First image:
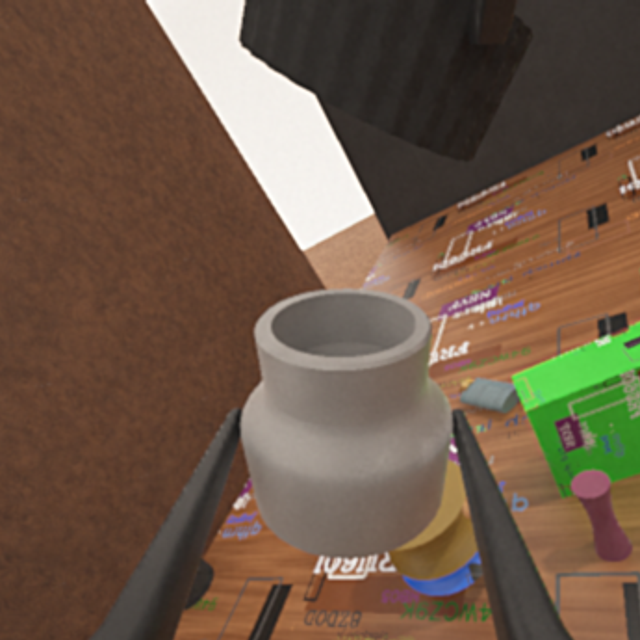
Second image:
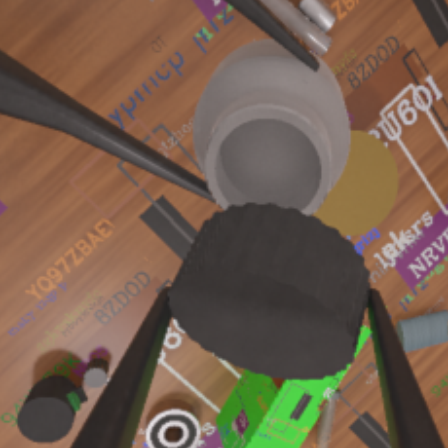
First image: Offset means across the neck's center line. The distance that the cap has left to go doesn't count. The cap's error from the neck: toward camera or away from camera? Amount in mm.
Away from camera, 8.6 mm.

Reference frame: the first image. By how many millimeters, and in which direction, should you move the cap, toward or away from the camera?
8.6 mm toward the camera

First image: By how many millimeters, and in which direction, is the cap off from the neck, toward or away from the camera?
8.6 mm away from the camera

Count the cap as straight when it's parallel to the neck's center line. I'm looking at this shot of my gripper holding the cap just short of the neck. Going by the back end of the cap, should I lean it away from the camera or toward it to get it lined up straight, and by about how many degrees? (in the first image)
Away from the camera, 4°

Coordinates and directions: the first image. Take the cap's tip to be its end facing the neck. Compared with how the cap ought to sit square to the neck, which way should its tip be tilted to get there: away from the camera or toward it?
Toward it

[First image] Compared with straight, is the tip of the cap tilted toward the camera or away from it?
The tip is tilted 4° away from the camera.

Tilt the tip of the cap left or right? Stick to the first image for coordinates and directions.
Right

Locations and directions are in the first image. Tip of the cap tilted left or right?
Left

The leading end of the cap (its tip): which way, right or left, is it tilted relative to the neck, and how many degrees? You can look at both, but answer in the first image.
Left, 22°

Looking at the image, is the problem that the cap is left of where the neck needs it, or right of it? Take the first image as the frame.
It's right of it.

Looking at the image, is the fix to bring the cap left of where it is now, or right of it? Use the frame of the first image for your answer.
The fix is to bring it left.
